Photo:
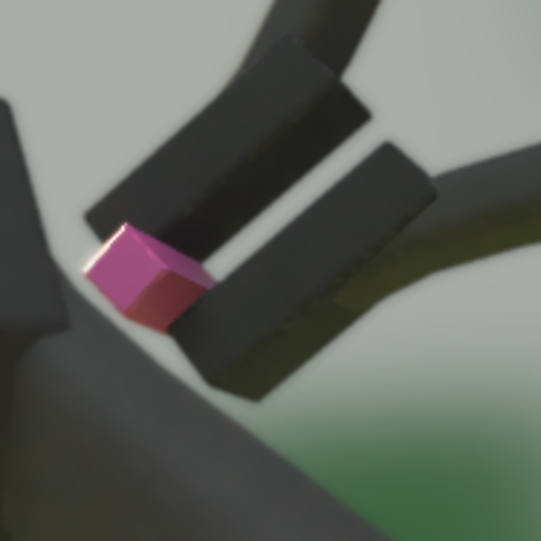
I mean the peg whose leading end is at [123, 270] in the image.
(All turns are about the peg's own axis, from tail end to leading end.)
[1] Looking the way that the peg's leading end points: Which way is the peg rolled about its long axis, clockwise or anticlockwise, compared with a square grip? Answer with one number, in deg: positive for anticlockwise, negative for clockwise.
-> -7
